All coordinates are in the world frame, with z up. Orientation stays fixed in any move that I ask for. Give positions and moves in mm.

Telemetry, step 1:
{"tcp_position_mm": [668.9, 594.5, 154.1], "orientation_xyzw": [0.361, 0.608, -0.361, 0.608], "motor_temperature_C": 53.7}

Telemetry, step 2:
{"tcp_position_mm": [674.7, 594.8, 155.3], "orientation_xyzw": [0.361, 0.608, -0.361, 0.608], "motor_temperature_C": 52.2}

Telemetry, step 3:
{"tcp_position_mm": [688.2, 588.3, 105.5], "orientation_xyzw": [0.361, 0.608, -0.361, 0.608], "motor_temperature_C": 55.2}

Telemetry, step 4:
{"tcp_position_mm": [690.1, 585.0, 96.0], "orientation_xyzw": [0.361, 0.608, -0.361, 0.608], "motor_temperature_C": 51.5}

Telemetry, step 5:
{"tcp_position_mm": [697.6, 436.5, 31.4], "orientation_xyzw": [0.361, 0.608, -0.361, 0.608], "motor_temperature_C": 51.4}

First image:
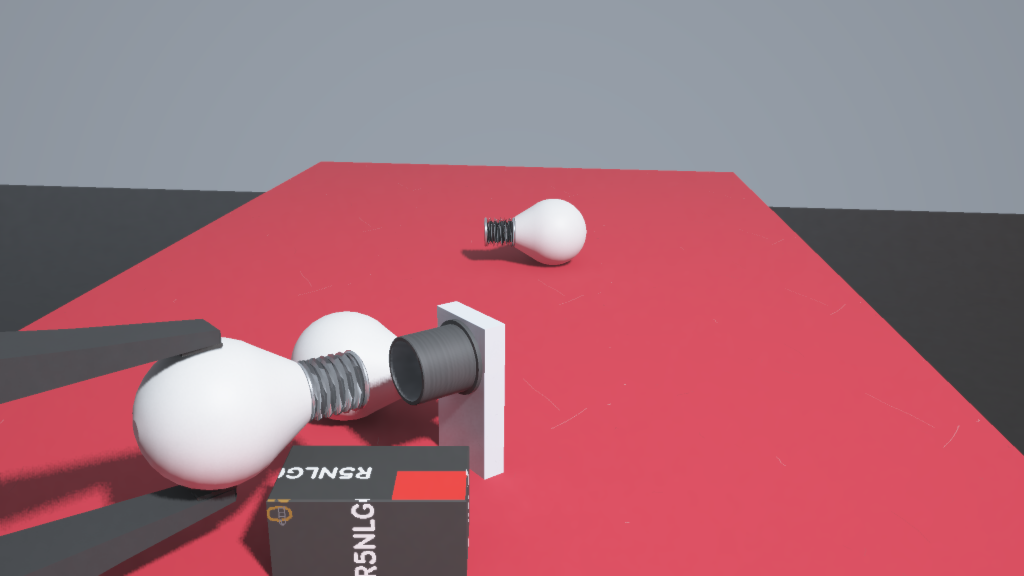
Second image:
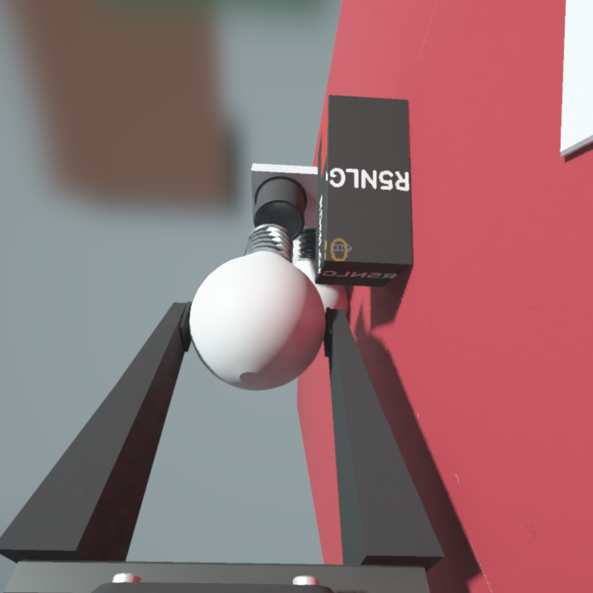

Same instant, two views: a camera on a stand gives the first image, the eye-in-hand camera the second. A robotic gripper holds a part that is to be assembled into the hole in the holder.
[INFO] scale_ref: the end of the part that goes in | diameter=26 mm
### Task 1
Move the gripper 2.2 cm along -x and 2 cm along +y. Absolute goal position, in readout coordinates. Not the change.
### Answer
[675.6, 456.5, 31.4]
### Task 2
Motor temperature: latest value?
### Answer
51.4 C
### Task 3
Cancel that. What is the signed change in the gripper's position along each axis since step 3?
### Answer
[9.4, -151.8, -74.1]
